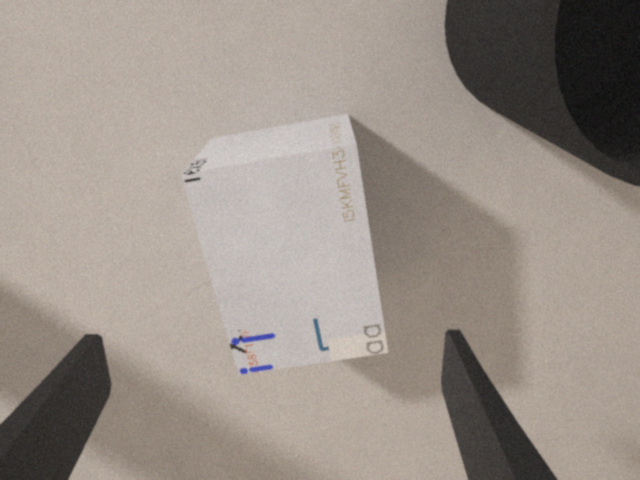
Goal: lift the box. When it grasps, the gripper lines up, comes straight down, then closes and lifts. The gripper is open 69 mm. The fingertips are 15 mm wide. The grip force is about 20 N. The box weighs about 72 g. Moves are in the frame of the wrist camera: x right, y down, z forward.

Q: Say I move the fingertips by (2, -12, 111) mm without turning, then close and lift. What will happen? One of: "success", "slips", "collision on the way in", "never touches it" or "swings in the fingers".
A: success

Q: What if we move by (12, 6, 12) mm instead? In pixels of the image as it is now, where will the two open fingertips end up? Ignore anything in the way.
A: (182, 376) and (485, 372)
